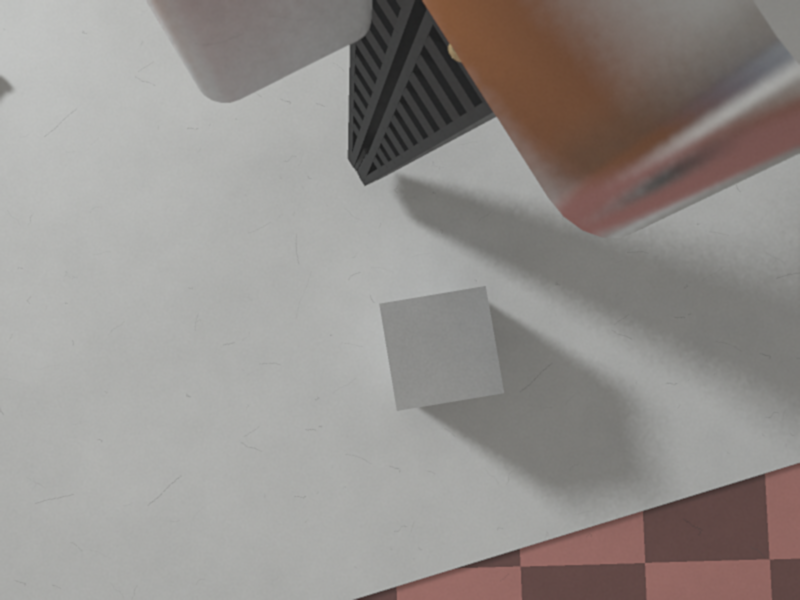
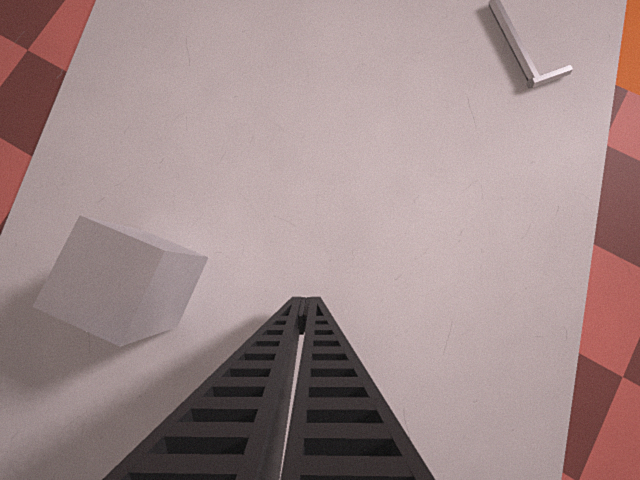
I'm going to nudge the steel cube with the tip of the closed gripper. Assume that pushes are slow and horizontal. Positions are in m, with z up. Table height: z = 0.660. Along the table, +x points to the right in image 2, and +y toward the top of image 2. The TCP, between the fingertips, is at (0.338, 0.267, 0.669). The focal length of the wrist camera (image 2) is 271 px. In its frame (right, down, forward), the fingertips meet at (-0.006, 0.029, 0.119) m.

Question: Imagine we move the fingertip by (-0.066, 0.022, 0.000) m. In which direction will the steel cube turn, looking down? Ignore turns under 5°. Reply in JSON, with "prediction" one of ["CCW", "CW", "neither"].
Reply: {"prediction": "CCW"}
